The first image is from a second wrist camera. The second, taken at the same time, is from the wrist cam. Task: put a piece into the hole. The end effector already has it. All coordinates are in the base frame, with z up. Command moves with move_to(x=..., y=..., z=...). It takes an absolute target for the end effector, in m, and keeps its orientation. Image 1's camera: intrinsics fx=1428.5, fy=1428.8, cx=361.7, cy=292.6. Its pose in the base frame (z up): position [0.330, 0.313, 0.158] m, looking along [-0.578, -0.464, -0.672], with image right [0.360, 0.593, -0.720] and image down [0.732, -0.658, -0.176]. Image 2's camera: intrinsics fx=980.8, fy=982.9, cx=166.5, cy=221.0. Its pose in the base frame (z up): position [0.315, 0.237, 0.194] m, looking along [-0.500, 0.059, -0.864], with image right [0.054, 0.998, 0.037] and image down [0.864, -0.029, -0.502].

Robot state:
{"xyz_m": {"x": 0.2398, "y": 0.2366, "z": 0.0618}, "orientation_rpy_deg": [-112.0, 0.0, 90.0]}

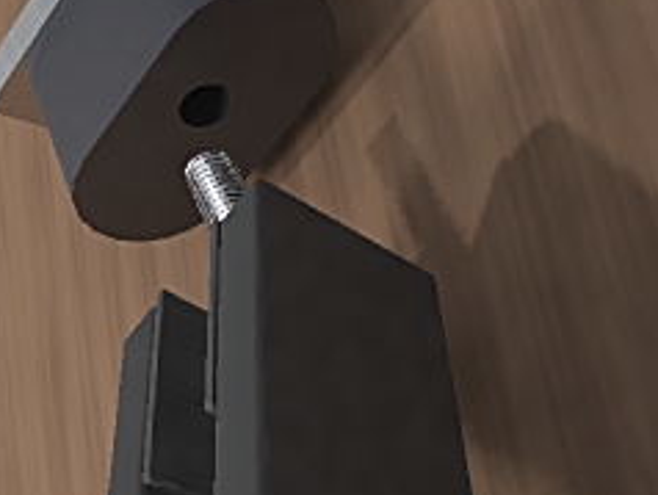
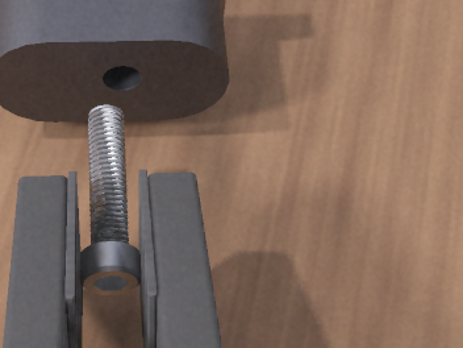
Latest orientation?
[-112.0, 0.0, 90.0]
